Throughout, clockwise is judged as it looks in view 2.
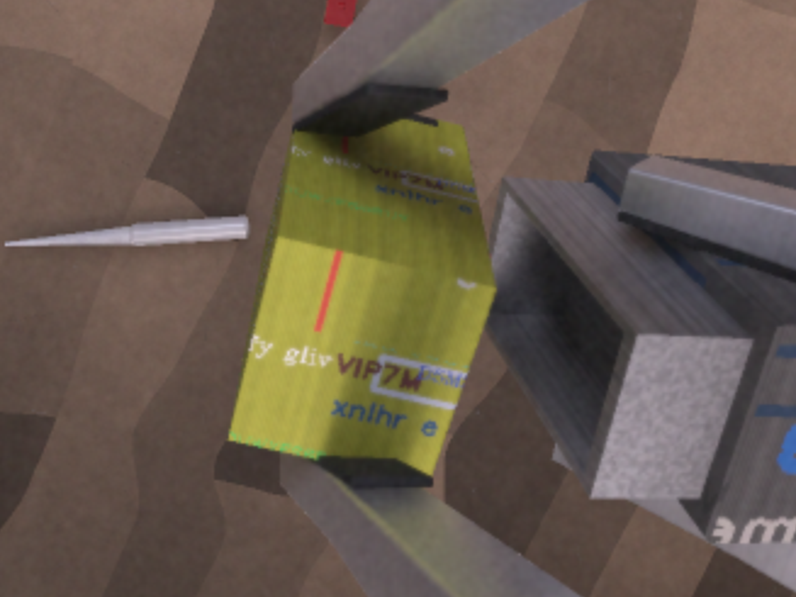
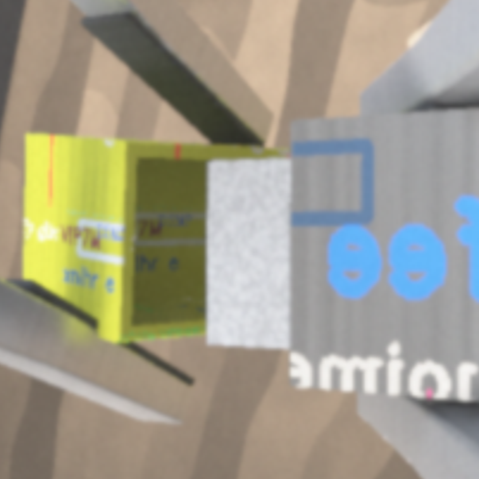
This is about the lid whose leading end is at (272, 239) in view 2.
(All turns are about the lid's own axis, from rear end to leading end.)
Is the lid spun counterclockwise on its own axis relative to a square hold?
Yes

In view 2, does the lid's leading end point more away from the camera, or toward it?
Toward
